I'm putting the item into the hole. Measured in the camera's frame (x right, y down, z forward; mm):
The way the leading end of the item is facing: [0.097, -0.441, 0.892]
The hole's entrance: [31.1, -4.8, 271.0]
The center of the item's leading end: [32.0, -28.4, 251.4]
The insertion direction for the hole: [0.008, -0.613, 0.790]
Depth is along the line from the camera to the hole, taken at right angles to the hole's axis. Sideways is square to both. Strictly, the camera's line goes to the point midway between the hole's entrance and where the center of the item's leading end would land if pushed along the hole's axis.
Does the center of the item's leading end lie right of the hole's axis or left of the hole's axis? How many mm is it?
Right, 7.0 mm
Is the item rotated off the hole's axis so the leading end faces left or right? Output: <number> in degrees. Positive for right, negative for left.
3
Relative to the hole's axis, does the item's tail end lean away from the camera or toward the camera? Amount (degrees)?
Toward, 12°
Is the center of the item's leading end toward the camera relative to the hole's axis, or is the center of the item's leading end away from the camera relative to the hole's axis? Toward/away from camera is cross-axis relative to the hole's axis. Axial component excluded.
Toward
